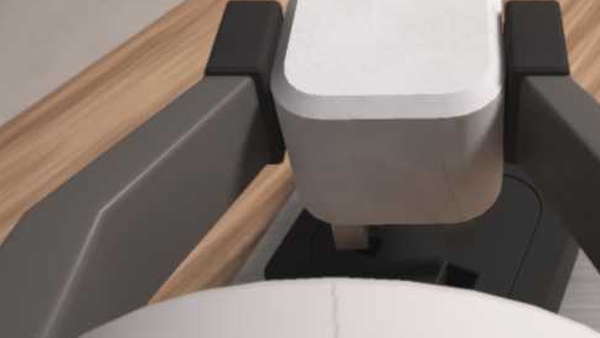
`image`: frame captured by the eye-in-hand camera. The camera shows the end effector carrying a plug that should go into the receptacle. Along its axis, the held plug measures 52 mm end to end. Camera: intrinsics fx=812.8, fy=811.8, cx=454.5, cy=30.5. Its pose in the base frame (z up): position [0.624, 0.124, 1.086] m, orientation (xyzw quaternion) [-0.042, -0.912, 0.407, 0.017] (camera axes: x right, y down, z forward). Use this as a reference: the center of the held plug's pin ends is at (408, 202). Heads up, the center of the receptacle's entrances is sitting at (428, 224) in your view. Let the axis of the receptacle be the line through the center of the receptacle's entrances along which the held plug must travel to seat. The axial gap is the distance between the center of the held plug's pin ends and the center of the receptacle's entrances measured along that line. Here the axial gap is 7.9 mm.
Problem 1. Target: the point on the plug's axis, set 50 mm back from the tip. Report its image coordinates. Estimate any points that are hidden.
(390, 33)
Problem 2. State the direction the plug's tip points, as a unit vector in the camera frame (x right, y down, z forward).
[0.02, 0.73, 0.68]
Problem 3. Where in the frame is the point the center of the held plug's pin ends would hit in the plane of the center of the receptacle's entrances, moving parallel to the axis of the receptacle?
(409, 224)
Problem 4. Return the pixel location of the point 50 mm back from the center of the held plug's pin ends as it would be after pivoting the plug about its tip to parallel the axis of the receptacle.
(396, 29)
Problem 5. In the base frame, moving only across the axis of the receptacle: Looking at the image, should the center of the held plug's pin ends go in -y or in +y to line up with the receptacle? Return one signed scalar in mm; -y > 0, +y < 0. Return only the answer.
0
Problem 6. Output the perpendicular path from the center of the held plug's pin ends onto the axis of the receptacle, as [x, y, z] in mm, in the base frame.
[-4.1, 0.5, 0.0]
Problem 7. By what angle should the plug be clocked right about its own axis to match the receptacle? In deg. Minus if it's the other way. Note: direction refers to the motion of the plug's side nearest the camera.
-22
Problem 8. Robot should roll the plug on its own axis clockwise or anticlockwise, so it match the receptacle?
clockwise
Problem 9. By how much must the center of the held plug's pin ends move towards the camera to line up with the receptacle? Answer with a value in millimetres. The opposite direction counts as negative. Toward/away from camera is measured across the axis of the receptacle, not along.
0
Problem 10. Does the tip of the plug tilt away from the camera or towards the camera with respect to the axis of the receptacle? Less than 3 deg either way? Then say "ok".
ok
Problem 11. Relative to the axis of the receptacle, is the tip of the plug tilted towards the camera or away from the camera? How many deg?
Away, 1 deg
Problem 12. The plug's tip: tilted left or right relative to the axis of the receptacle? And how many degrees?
Right, 1 deg
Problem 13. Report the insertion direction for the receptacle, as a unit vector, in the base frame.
[0.00, 0.00, -1.00]
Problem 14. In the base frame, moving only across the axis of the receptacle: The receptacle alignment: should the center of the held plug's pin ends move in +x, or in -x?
-x
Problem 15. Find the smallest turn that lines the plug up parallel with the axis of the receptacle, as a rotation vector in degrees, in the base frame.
[1, -1, 0]
